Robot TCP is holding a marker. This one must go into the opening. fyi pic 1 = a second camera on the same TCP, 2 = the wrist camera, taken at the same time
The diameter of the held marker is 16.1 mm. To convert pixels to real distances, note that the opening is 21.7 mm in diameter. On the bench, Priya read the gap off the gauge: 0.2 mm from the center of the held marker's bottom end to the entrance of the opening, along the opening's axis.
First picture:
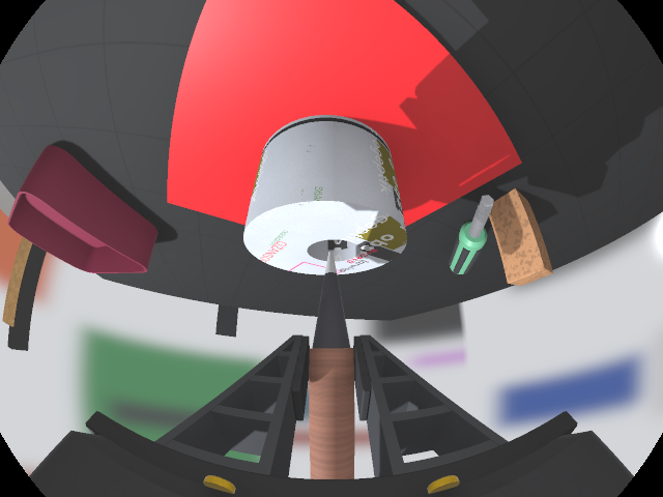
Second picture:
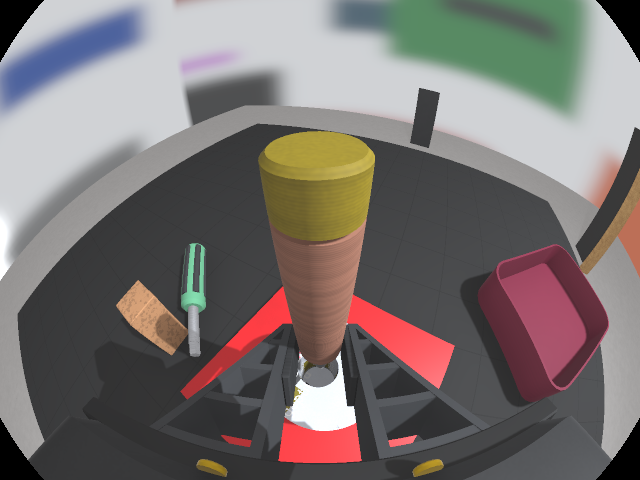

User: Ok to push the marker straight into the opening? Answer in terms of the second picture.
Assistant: Yes. It's lined up and straight, so slide it straight in.
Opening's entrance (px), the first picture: [333, 251]
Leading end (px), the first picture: [330, 252]
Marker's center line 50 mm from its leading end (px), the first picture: [331, 380]
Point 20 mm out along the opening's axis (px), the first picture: [334, 300]
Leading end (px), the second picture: [320, 367]
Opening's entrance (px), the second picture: [318, 368]
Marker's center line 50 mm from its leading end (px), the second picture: [319, 333]
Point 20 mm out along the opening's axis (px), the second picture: [317, 358]
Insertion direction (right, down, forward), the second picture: [0.00, 0.71, 0.70]
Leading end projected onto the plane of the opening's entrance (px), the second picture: [320, 367]
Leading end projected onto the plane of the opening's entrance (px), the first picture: [330, 251]

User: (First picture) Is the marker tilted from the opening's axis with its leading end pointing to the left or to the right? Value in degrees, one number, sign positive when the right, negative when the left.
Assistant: 0

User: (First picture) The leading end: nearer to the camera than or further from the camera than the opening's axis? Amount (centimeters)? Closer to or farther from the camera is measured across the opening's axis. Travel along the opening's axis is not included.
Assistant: Further, 0.01 cm
